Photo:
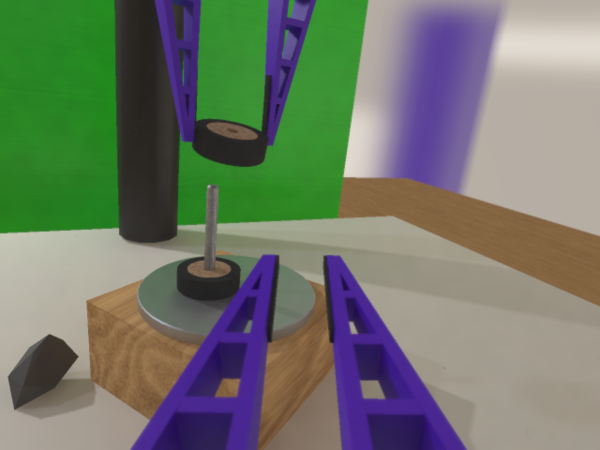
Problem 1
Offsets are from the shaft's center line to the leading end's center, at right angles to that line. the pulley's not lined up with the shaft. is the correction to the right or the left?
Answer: to the left
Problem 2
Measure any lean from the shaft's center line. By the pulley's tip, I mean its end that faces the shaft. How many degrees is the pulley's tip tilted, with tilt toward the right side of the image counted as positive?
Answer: -6°
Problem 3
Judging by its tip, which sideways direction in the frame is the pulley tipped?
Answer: Left
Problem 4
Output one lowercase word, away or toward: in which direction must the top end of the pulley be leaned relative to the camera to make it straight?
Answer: away
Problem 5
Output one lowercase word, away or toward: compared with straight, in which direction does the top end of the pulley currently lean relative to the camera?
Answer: toward
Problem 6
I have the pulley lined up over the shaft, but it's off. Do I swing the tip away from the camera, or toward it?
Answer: Toward the camera.
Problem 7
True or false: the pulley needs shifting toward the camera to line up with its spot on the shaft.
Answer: False
